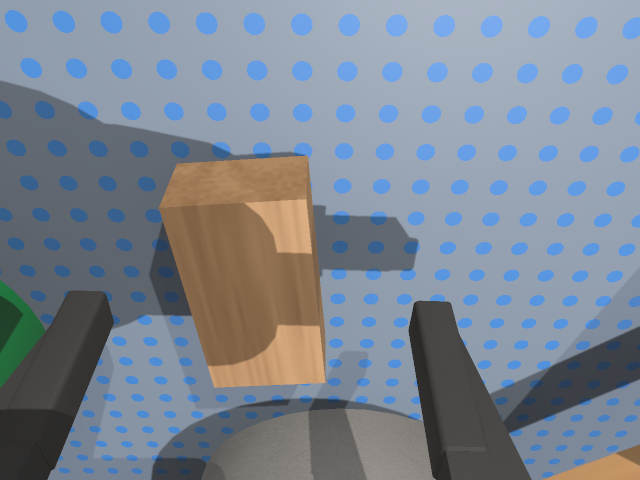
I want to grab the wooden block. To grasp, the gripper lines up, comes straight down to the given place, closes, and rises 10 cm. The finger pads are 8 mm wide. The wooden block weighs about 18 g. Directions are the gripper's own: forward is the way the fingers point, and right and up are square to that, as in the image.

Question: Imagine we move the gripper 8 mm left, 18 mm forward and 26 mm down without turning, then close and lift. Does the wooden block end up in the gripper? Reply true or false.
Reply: true

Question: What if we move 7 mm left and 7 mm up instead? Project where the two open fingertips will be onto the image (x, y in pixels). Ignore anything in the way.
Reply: [72, 283] and [383, 293]

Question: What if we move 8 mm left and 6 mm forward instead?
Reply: [82, 287] and [371, 296]
